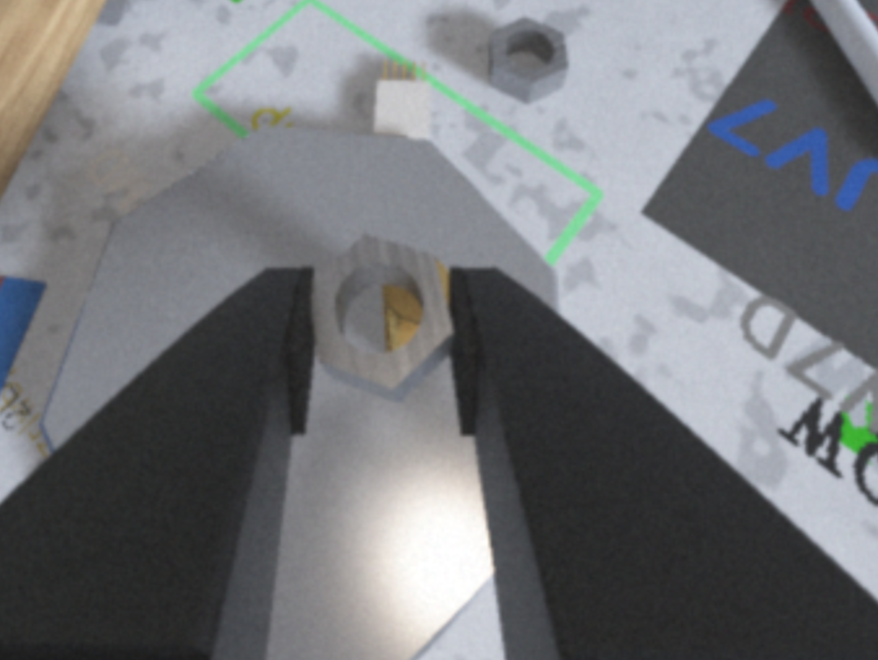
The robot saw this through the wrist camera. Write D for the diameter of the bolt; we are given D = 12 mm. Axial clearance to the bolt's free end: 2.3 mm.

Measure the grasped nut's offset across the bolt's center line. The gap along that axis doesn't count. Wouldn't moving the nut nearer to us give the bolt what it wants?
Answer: No
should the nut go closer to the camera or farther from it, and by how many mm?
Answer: farther from the camera, 7.2 mm
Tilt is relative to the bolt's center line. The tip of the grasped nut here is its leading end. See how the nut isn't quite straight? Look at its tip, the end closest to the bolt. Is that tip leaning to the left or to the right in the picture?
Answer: Right
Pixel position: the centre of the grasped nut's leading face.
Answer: (384, 326)
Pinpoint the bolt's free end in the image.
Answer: (417, 286)
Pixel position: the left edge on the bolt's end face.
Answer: (382, 285)
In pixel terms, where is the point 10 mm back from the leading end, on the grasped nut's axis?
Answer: (378, 306)
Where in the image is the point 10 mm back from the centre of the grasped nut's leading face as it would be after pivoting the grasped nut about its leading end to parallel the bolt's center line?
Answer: (383, 305)
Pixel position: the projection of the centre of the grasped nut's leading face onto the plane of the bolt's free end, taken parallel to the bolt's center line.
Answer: (385, 331)
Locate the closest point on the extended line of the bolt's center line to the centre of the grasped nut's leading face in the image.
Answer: (418, 281)
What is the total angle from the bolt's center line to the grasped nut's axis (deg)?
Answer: 4.1
